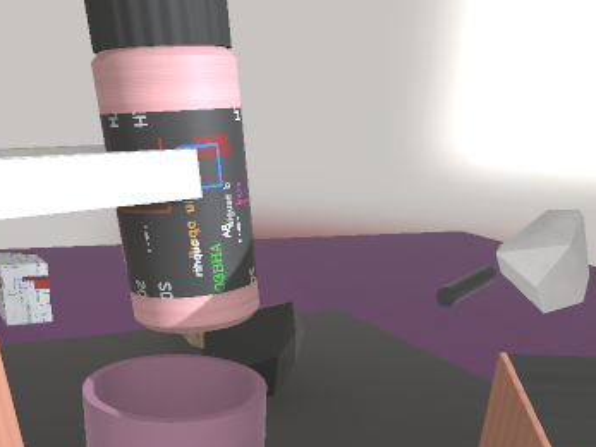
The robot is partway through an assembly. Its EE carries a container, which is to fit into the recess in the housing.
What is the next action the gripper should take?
Swing the container's upper end 6.8° right, pivoting on its lower end. Move the container 5.7 mm left and 14.1 mm to the near side. Then push it straight in.
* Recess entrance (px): (177, 384)
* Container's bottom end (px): (198, 316)
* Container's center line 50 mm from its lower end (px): (171, 109)
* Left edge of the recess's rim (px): (93, 384)
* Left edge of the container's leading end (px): (144, 321)
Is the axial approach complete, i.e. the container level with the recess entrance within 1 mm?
No
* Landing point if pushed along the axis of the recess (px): (199, 364)
